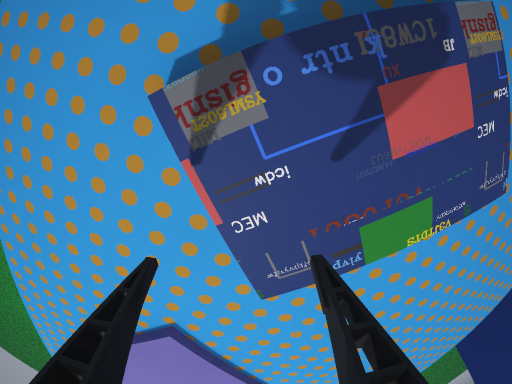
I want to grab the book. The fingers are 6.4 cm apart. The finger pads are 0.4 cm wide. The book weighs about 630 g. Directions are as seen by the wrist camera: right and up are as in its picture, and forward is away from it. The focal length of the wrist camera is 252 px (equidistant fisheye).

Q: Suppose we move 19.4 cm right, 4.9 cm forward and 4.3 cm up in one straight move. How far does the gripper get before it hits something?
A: About 14.2 cm
